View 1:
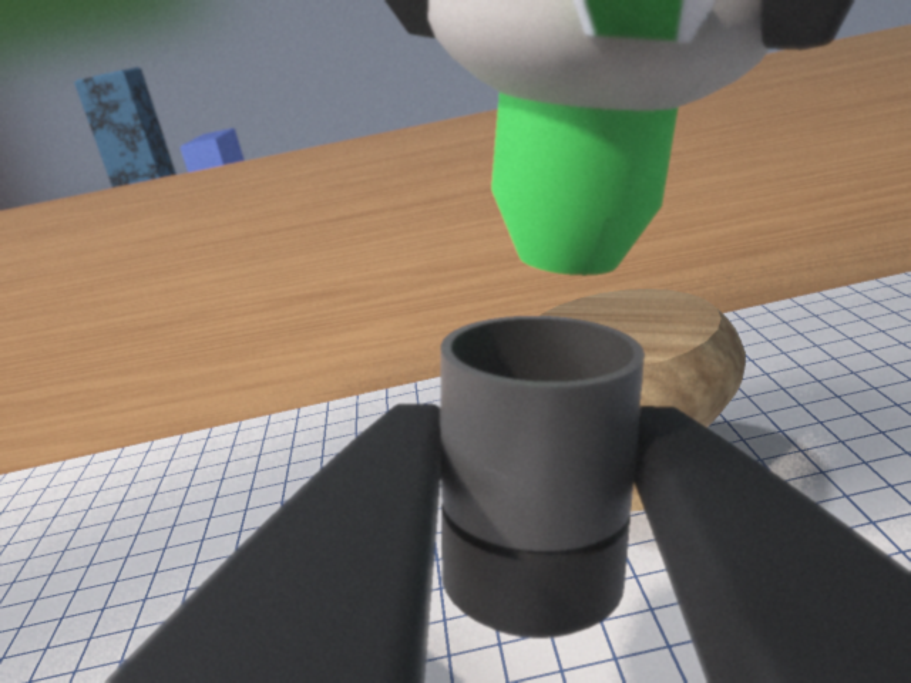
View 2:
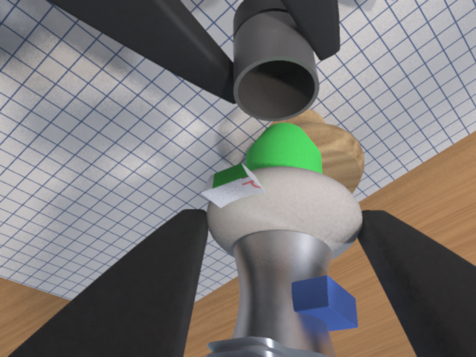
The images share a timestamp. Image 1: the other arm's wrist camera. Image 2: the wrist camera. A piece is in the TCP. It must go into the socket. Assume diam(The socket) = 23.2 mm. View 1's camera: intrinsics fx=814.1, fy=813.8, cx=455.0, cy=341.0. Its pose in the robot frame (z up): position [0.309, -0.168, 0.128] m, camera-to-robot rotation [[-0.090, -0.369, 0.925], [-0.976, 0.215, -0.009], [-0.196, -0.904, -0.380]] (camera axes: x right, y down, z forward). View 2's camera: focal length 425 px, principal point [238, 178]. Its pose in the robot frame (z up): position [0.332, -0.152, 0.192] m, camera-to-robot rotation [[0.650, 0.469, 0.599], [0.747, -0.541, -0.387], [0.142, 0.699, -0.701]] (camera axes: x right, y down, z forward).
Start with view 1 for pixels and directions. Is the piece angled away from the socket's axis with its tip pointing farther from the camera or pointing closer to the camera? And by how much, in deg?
Farther, 3 deg
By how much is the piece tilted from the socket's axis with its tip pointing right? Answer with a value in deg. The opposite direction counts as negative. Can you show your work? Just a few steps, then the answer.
Tip at [568, 259]
30 mm back along its center line: [597, 23]
If it were straight, that would be at [579, 23]
The difference has a component of 17.1 px right
At about 8.25 px/mm, that's 17.1 / 8.25 = 2.1 mm
Its tail end leans asin(2.1 / 30) = 4° that way, so its tip points left
Final answer: -4
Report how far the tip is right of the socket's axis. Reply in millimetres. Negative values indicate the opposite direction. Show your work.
Tip at [568, 259], socket at [541, 347]
Gap along the axis ≈ 8.8 mm
Pushed straight in, it lands at [565, 320]
Its miss has a component of 22.5 px right
Scale that way ≈ 7.53 px/mm
Offset = 22.5 / 7.53 = 3.0 mm
Final answer: +3.0
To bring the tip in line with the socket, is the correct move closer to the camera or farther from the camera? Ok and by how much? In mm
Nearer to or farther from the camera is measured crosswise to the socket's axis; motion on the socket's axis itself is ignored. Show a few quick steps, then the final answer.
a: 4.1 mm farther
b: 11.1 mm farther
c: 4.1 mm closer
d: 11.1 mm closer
View 1: tip at [568, 259], socket at [541, 347]
View 2: tip at [283, 137], socket at [276, 91]
Let g be the gap along the axis, d the offset away from view 1's camera, and s the offset to the right in view 1
s ≈ 3.0 mm
In view 1 it looks 12.0 mm out along the axis: 0.94 g + 0.35 d - 0.01 s = 12.0
In view 2 it looks 14.3 mm out along the axis: 0.68 g + 0.69 d + 0.25 s = 14.3
Solving: g = 8.7 mm, d = 11.1 mm
Final answer: d
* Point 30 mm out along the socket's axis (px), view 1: [550, 102]
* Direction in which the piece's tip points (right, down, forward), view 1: [-0.06, 0.92, 0.39]
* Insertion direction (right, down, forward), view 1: [0.00, 0.94, 0.34]
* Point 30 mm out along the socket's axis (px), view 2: [283, 170]
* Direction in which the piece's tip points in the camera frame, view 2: [0.07, -0.80, 0.59]
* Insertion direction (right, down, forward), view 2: [-0.01, -0.81, 0.59]
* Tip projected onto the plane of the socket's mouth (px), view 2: [281, 117]
